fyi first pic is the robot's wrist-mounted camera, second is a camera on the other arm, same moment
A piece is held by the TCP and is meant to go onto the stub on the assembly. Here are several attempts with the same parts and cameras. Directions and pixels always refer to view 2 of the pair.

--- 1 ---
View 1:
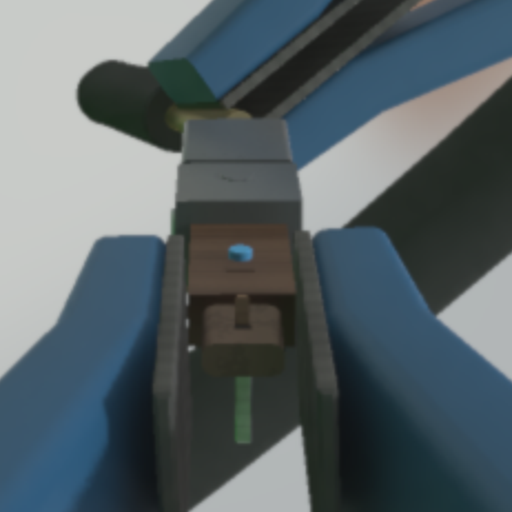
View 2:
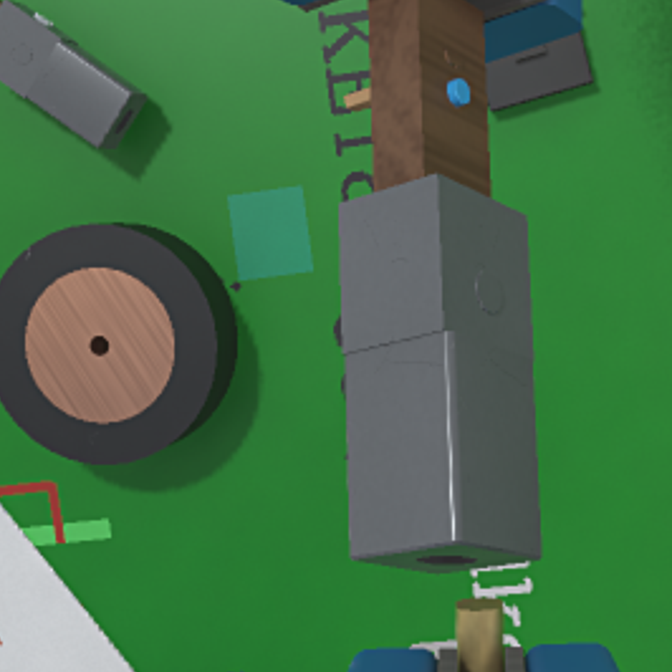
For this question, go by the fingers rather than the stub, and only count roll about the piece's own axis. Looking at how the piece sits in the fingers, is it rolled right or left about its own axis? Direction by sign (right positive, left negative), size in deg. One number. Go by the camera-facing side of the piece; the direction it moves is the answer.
-2
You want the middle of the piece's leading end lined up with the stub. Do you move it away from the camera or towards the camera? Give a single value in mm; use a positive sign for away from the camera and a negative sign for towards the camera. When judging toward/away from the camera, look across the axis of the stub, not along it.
-3.3
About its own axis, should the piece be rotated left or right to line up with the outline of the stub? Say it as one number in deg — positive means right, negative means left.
34
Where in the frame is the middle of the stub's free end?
[479, 604]
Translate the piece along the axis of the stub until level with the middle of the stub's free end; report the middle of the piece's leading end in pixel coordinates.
[448, 597]
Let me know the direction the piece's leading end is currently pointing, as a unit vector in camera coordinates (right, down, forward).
[0.03, 0.98, -0.20]

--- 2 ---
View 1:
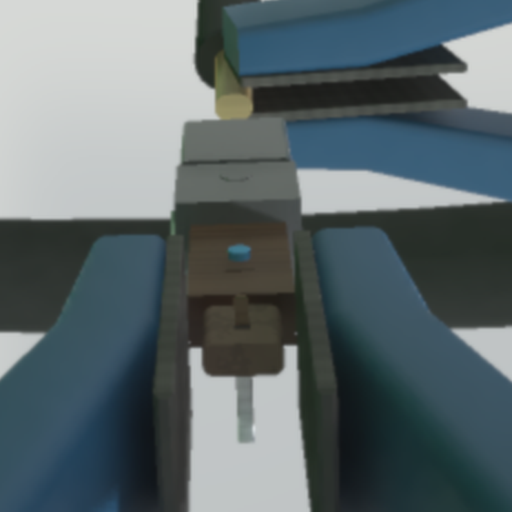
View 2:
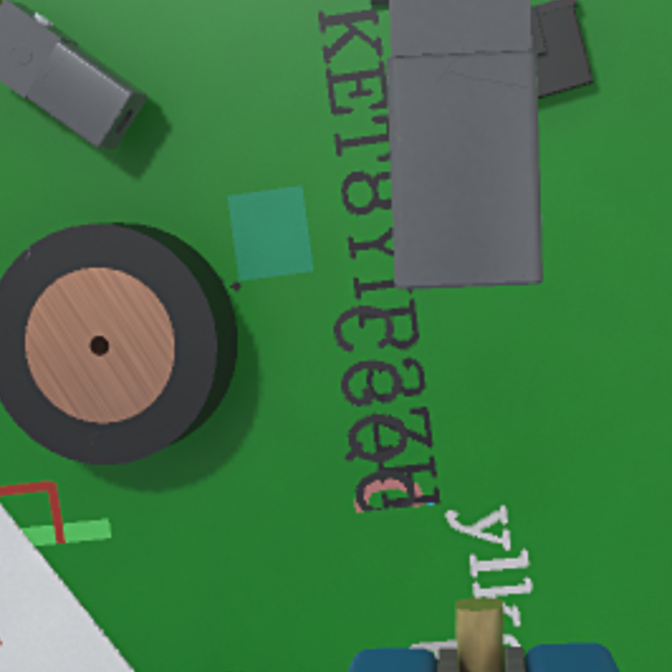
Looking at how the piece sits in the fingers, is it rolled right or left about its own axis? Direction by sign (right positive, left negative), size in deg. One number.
0
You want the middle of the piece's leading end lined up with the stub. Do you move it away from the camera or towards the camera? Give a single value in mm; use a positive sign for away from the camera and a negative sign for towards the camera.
0.0
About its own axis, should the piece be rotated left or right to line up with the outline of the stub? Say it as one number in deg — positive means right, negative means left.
0
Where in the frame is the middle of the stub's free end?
[479, 604]
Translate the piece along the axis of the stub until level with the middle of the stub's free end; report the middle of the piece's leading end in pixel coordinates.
[479, 604]
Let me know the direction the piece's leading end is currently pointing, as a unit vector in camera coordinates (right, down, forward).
[0.04, 0.99, 0.12]

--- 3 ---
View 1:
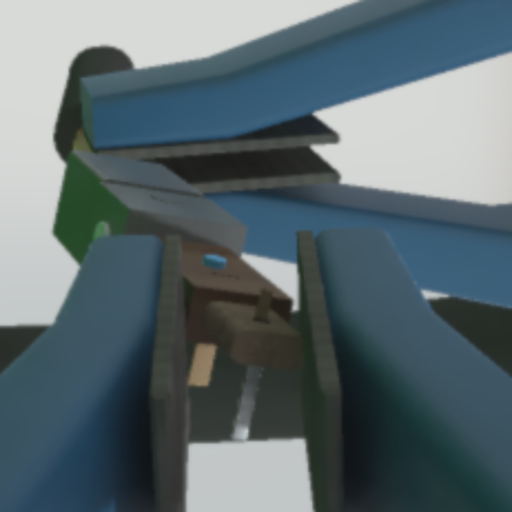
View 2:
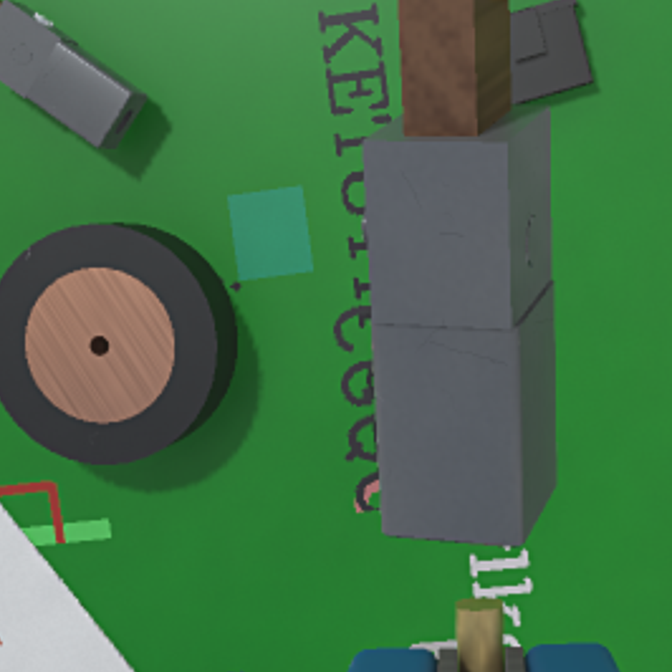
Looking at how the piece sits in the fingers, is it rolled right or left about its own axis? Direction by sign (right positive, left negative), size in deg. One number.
-15
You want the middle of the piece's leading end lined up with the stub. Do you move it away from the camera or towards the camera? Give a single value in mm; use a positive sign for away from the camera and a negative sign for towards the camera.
3.3
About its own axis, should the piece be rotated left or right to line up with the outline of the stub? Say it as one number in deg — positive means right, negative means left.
15
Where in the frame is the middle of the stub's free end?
[479, 604]
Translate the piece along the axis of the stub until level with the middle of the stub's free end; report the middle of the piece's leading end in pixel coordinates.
[474, 611]
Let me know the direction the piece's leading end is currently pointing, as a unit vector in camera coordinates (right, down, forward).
[0.05, 0.92, 0.38]
